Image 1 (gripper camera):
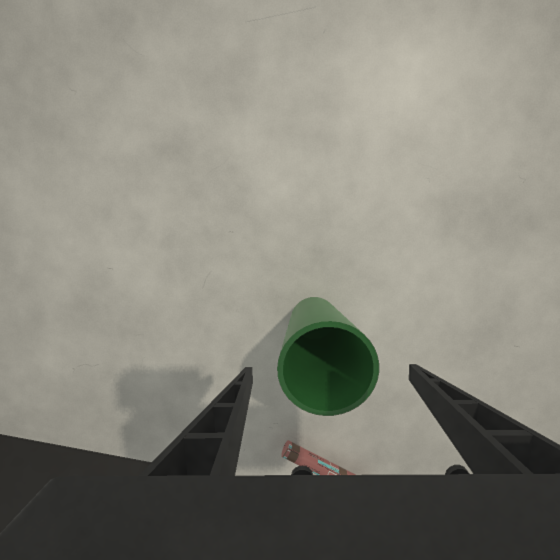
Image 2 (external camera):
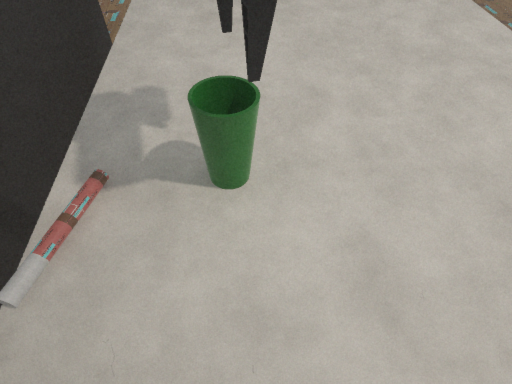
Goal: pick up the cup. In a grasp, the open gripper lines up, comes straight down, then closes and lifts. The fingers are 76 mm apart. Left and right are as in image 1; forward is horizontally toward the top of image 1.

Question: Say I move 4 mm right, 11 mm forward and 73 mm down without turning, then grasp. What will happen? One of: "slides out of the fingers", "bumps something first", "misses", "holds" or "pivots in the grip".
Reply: slides out of the fingers
